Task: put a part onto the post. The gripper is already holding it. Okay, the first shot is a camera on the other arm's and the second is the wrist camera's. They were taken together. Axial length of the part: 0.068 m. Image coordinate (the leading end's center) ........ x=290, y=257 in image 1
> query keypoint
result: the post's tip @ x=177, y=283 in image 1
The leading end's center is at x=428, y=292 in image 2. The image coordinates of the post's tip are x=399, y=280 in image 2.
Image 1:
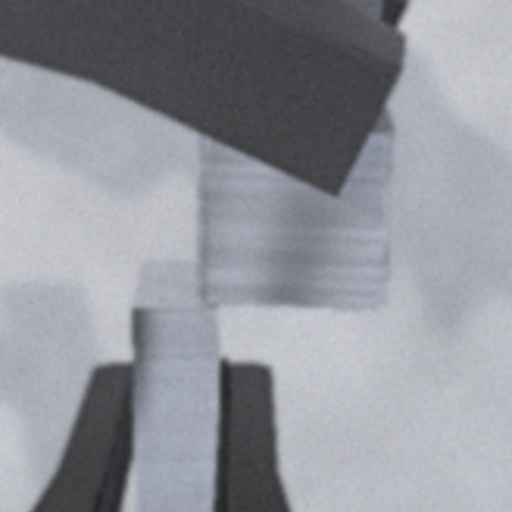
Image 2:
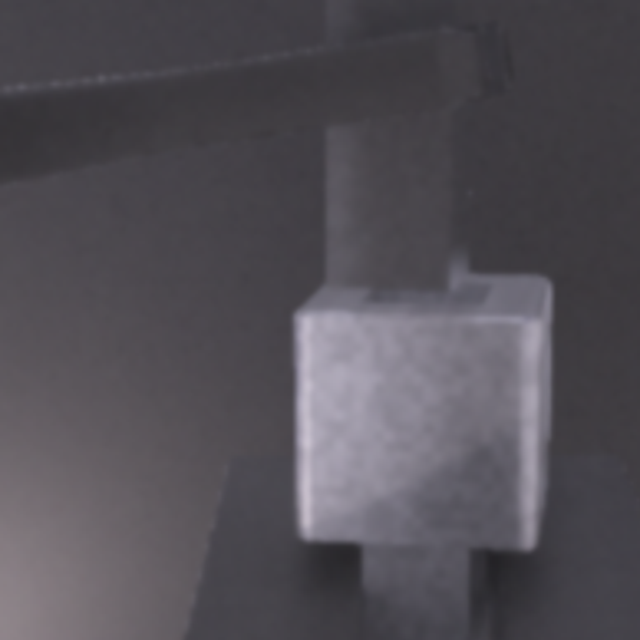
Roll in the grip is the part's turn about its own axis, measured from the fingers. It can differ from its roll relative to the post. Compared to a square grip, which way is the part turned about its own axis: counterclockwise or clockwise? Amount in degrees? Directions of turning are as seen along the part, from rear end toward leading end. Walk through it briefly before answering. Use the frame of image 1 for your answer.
Across its leading end, its midline runs from x=203, y=254 to x=378, y=260
Square in the fingers, that would run from x=206, y=246 to x=378, y=268
So it's rolled about 10° counterclockwise
Answer: 10° counterclockwise

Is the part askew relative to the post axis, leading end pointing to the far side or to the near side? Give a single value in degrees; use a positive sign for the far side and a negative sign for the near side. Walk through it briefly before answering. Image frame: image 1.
Leading end at x=290, y=257
10 mm back along its center line: x=293, y=153
If it were straight, that would be at x=291, y=153
The difference has a component of 0.3 px to the far side
At about 4.74 px/mm, that's 0.3 / 4.74 = 0.1 mm
Its rear end leans asin(0.1 / 10) = 1° that way, so its leading end points to the near side
Answer: -1

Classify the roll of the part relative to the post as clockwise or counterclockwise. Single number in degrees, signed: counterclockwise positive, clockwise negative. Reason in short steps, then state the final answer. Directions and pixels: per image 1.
Across its leading end, its midline runs from x=203, y=254 to x=378, y=260
Matched to the post, that would run from x=203, y=256 to x=377, y=258
So it's rolled about 2° clockwise
Answer: -2
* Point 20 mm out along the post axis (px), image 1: x=174, y=72
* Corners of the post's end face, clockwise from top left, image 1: x=141, y=261, x=220, y=261, x=217, y=308, x=131, y=308
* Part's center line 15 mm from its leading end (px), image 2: x=428, y=503
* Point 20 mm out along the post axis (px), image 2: x=397, y=587
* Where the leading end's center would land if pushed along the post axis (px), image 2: x=429, y=256
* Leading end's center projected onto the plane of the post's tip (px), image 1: x=290, y=282
